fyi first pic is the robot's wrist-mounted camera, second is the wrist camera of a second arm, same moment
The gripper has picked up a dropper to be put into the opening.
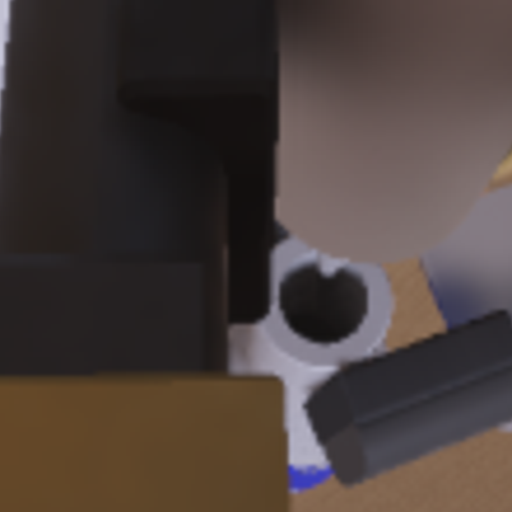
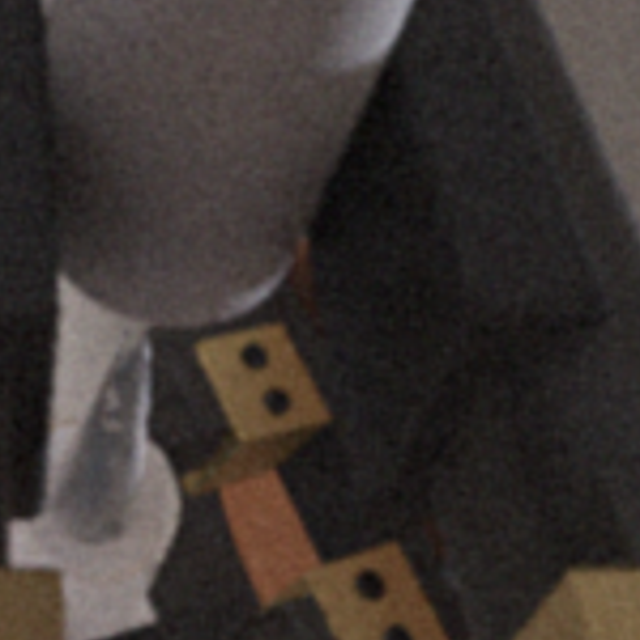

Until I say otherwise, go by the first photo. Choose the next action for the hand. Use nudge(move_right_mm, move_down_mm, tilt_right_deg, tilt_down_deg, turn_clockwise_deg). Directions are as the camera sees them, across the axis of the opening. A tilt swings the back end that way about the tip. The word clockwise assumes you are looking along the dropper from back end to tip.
nudge(1.2, -1.2, 0, 0, 0)
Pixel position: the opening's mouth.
(323, 297)
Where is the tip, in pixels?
(328, 264)
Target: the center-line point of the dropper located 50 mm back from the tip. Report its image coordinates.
(370, 130)
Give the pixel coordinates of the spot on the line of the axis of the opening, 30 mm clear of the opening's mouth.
(341, 244)
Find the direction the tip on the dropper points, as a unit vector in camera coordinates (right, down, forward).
[0.03, 0.45, 0.89]
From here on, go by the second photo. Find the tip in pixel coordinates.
(135, 337)
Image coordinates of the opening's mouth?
(165, 207)
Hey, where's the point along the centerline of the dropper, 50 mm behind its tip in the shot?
(91, 506)
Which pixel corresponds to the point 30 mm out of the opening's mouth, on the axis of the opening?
(123, 374)
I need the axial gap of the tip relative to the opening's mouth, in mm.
25.3 mm
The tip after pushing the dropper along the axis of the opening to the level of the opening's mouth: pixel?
(174, 188)
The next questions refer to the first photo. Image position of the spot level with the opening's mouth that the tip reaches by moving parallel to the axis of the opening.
(314, 306)
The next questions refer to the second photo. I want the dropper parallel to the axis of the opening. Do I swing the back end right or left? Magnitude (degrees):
right, 0.1 degrees
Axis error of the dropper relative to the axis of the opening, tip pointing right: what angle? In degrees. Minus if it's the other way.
0.1
